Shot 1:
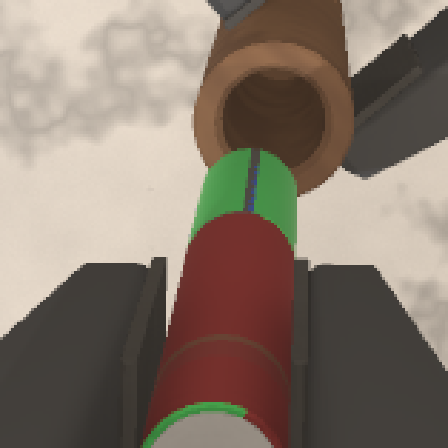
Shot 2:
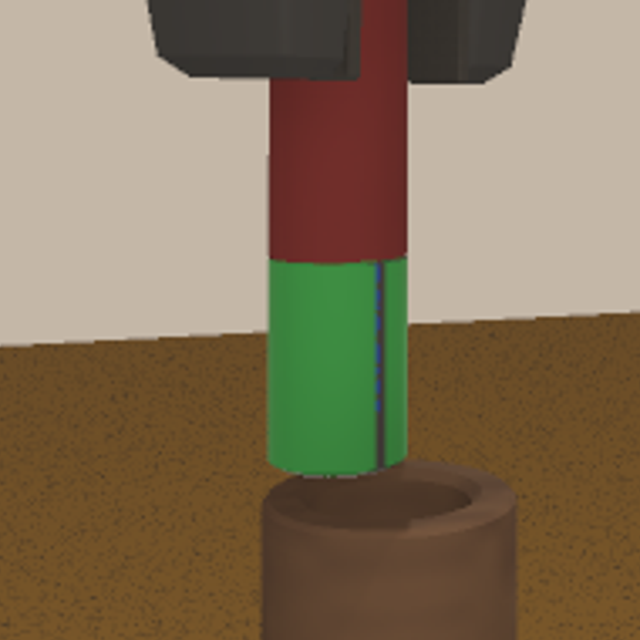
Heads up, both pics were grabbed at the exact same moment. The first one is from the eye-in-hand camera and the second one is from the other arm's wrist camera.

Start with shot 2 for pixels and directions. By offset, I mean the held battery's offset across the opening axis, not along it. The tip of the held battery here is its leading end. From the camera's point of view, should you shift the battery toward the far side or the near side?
The near side
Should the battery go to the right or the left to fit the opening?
It should go to the right.
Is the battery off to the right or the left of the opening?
It's off to the left.
